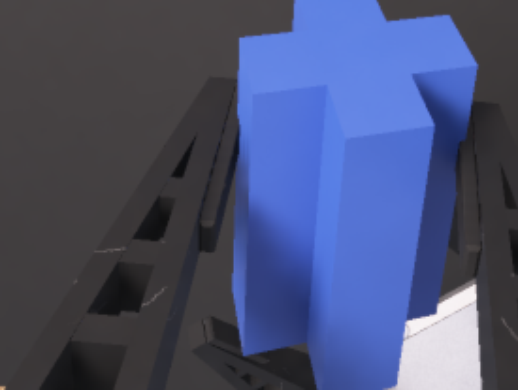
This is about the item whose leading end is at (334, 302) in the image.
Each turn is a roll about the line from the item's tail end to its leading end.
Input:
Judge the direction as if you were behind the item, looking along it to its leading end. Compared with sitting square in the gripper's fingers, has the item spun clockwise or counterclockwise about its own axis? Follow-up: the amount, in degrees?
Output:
counterclockwise, 19°
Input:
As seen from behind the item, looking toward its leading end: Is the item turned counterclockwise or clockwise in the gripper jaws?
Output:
counterclockwise
